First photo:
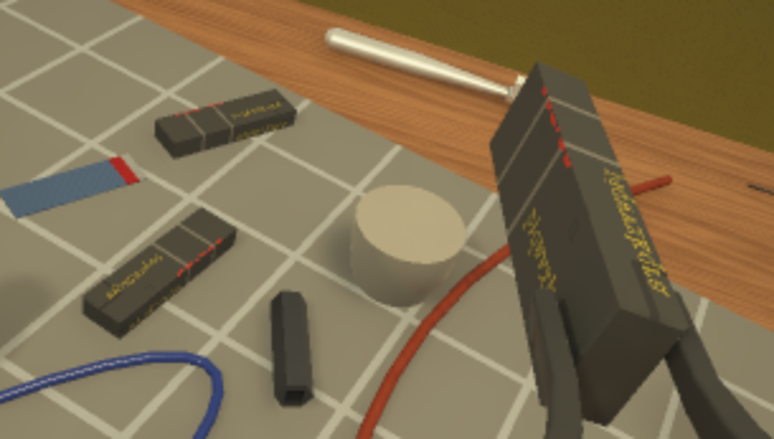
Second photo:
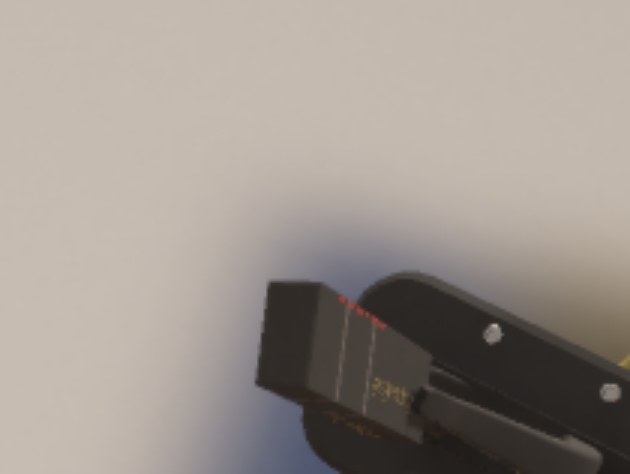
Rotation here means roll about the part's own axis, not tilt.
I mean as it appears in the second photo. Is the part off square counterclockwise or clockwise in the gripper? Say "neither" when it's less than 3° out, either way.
counterclockwise
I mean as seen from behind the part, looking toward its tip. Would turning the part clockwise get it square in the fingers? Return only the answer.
no
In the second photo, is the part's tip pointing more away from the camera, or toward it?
toward
